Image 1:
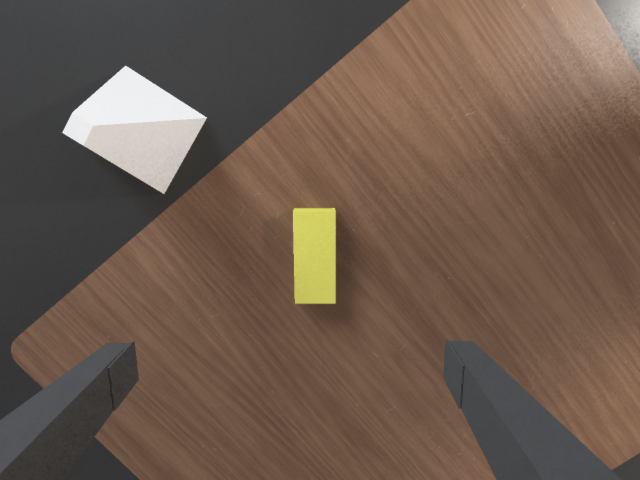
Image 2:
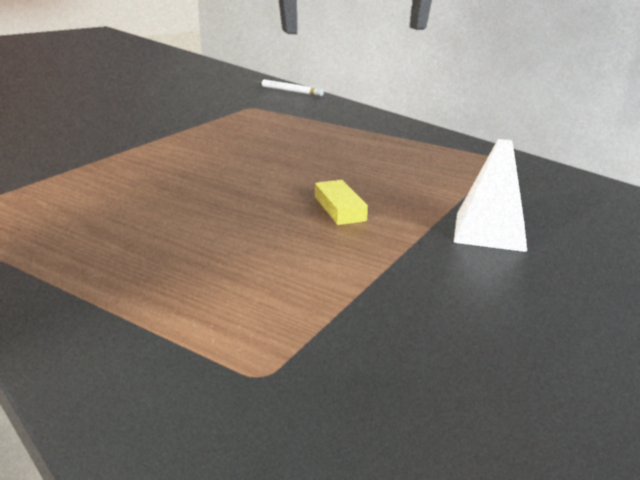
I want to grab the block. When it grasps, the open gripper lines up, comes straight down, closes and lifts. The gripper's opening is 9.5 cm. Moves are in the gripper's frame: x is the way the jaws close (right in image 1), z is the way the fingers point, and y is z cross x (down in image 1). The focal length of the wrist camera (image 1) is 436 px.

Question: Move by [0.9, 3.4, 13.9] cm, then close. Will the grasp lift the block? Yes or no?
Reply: Yes

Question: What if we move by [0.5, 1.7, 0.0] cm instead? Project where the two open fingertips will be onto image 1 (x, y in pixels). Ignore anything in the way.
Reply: [158, 409] and [457, 407]

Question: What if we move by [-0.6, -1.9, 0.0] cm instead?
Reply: [110, 302] and [427, 300]

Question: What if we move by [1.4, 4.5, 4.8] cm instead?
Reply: [224, 399] and [441, 398]

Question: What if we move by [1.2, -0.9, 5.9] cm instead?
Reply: [216, 275] and [434, 274]

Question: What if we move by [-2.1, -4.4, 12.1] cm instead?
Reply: [180, 180] and [351, 179]

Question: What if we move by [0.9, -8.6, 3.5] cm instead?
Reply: [178, 81] and [454, 79]

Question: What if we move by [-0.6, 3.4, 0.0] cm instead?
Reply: [129, 454] and [419, 453]
